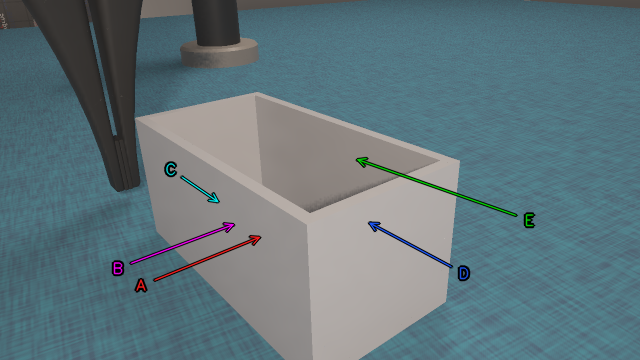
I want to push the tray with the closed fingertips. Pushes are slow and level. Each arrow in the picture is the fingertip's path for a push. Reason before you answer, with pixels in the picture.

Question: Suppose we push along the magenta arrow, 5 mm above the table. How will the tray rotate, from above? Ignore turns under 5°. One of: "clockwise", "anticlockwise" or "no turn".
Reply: Center of mass: (279, 213)
Path: (130, 263) to (233, 224)
Looking along the push, its line passes 32 mm left of the center of mass.
Pushing on the left turns it clockwise.
Answer: clockwise
